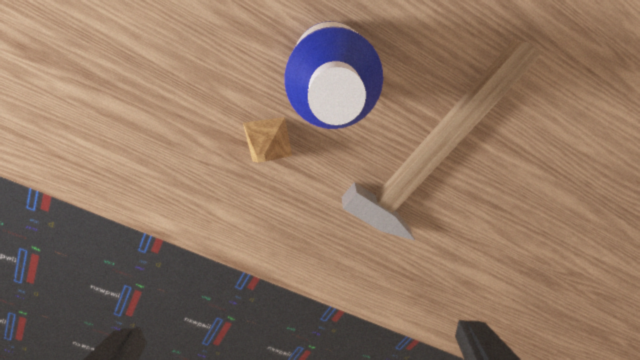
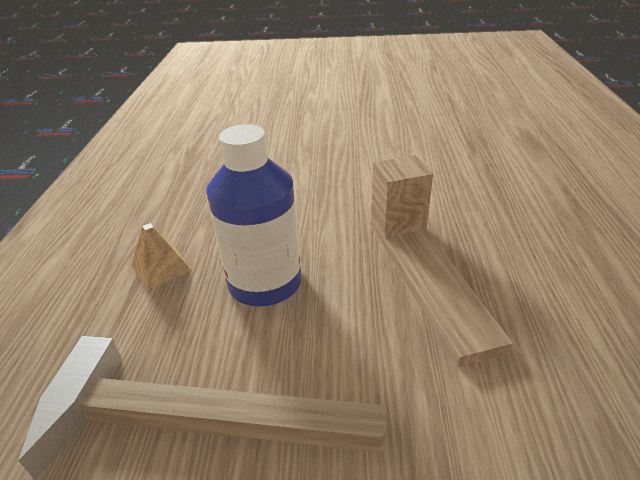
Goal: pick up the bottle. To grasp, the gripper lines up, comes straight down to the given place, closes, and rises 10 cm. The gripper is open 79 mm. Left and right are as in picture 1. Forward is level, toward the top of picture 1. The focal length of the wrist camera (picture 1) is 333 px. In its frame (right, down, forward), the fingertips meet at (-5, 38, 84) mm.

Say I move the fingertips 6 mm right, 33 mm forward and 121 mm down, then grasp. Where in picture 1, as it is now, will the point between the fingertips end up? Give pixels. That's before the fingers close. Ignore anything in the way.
(320, 90)

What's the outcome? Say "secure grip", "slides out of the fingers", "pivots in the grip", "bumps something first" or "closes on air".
secure grip

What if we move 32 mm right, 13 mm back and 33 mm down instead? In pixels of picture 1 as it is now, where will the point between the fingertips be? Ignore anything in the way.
(395, 276)

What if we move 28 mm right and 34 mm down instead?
(385, 245)

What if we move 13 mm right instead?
(349, 331)
